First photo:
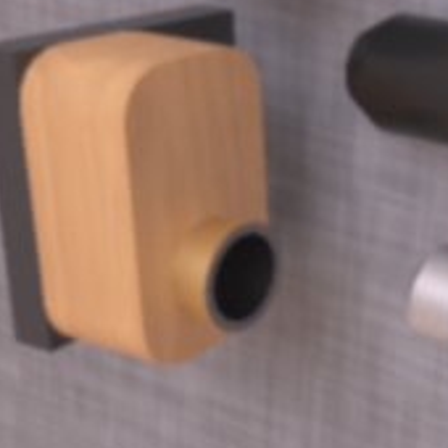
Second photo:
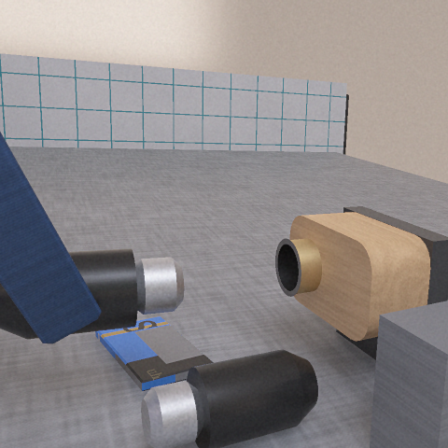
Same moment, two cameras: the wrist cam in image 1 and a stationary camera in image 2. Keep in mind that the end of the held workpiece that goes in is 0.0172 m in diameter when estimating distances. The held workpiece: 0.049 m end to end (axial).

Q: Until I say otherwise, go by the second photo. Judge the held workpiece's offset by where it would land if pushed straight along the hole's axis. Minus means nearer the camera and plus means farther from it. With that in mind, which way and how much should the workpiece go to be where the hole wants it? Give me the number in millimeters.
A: +9 mm
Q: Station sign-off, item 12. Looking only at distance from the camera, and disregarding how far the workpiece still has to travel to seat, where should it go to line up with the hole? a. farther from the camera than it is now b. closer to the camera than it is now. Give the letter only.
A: a
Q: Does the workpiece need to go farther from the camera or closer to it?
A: Farther from the camera, by 9 mm.
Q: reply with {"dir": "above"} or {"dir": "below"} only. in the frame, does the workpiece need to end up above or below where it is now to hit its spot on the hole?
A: {"dir": "above"}
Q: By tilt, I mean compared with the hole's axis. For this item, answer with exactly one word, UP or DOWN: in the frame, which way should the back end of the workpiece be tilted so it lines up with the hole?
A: DOWN
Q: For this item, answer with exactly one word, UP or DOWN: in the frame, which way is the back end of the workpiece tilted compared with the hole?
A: UP
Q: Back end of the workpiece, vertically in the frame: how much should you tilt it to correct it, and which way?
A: 2.3°, down
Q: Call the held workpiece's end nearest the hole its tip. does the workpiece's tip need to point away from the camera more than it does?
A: yes
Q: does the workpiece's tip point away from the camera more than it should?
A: no
